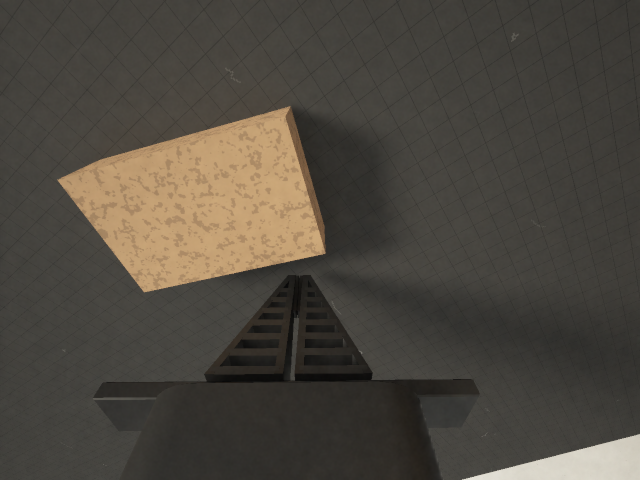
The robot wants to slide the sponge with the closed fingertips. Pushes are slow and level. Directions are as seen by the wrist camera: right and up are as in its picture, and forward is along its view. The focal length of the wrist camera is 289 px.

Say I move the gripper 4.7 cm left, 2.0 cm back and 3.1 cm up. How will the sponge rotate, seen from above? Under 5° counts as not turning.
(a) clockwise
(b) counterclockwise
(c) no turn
a

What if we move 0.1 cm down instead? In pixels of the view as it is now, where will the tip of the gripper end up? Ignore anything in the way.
(299, 279)
